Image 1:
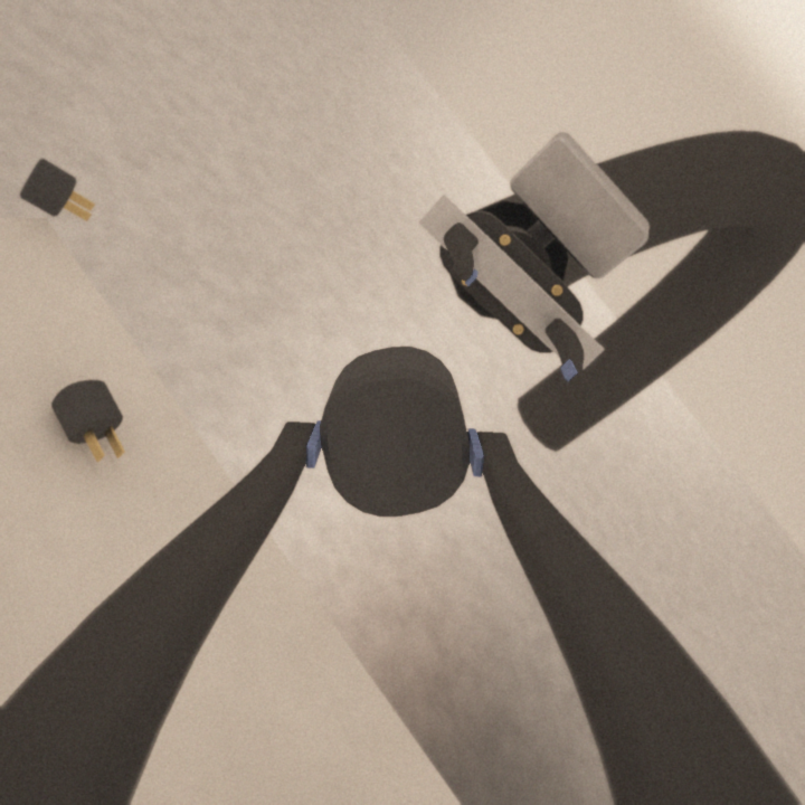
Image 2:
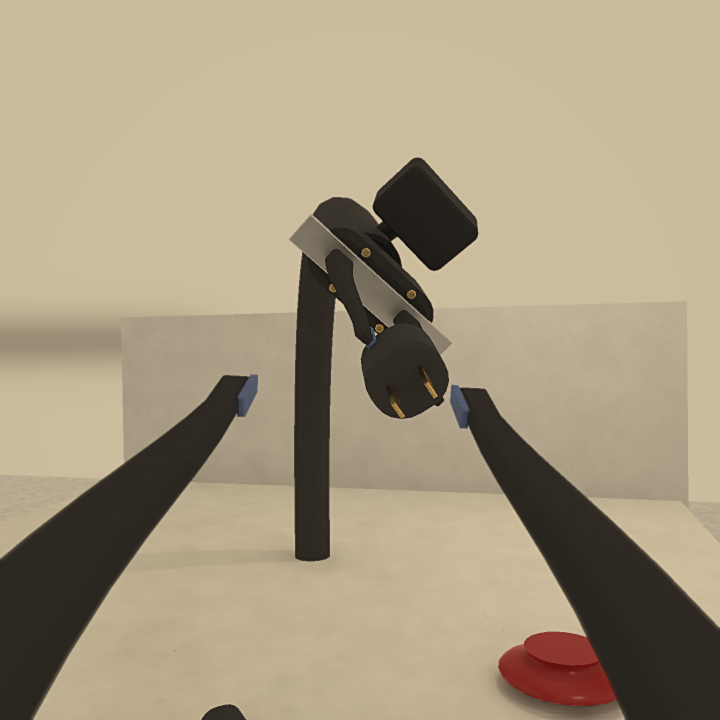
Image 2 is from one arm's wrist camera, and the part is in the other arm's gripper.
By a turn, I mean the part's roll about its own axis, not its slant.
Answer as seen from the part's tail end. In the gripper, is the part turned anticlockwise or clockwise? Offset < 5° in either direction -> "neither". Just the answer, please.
anticlockwise
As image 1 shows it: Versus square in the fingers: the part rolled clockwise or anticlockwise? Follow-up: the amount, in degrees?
14.2° anticlockwise
